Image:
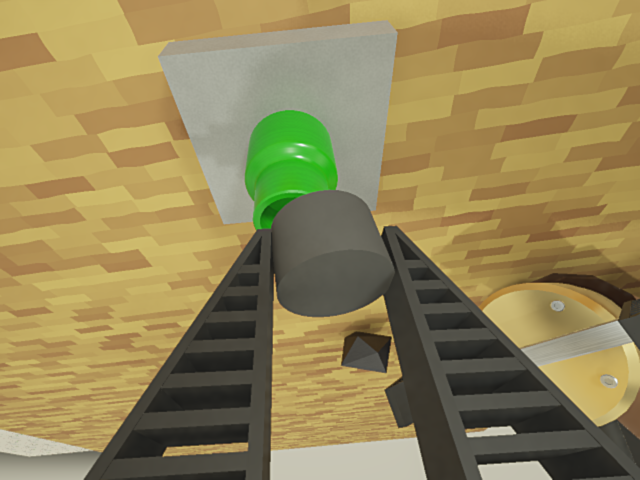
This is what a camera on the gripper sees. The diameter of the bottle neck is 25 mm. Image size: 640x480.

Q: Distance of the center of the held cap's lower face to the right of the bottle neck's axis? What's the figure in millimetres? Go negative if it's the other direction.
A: 8.4
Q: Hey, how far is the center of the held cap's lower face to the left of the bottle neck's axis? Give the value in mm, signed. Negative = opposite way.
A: -8.4
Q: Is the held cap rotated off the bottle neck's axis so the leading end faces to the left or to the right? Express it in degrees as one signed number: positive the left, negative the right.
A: 6
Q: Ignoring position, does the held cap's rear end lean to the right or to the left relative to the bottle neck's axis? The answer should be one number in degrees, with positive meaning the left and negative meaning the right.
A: -6
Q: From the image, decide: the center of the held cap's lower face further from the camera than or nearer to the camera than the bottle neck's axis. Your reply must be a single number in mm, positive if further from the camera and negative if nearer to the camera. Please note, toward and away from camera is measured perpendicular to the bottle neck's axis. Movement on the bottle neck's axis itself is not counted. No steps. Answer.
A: -4.3
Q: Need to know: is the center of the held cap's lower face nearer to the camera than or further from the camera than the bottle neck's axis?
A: nearer
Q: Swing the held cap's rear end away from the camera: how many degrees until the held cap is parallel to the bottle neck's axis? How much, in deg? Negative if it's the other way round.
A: -1
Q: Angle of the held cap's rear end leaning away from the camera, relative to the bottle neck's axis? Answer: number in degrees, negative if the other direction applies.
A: 1
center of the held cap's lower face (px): x=321, y=229
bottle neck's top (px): x=292, y=222
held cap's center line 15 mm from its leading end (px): x=332, y=271
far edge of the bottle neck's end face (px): x=295, y=247
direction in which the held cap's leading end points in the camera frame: [-0.15, -0.74, 0.65]
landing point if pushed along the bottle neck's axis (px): x=319, y=210
